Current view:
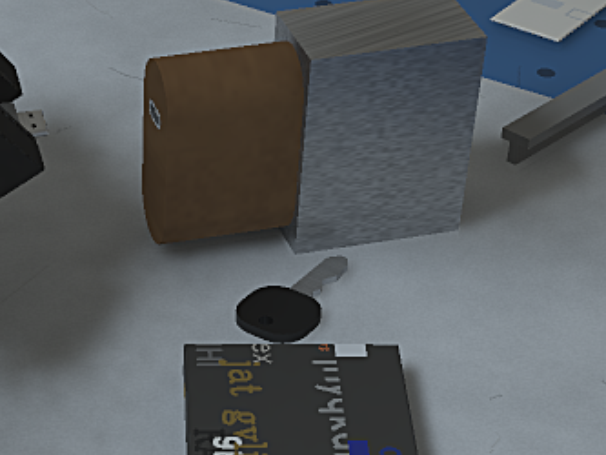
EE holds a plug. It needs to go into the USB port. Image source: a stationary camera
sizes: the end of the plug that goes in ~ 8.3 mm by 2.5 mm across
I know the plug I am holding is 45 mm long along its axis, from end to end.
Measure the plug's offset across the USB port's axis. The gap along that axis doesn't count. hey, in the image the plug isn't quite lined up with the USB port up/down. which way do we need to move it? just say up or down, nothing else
down
